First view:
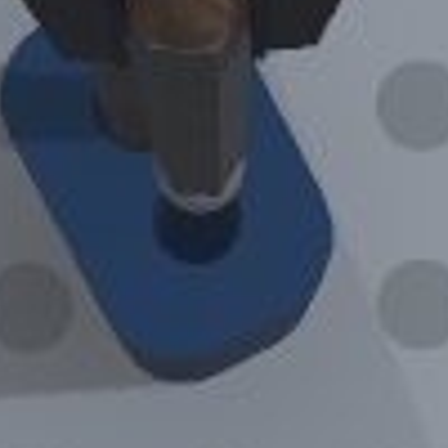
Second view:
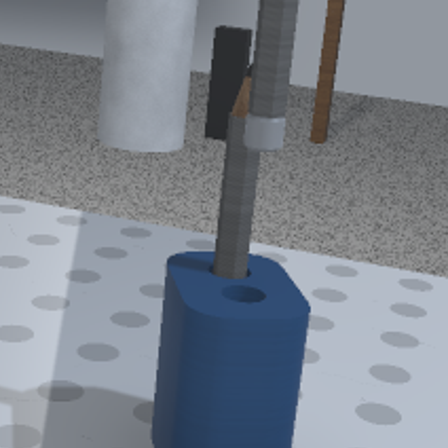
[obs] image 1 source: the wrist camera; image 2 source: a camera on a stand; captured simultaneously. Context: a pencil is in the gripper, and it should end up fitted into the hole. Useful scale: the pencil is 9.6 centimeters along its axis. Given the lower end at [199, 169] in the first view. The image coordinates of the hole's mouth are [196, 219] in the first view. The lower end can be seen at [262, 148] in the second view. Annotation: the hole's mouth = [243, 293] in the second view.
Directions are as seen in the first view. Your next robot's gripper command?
It's lined up and straight, so push it straight in.
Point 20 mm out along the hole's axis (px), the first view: [194, 196]
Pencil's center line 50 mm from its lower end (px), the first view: [192, 78]
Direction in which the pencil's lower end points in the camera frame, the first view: [0.00, -0.05, 1.00]
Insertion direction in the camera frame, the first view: [0.00, -0.04, 1.00]
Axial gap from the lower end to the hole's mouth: 43.8 mm
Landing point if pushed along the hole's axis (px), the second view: [245, 295]
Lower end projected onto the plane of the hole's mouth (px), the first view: [202, 223]
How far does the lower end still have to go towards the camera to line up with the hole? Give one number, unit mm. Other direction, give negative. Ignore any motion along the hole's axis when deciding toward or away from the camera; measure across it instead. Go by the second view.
-0.9
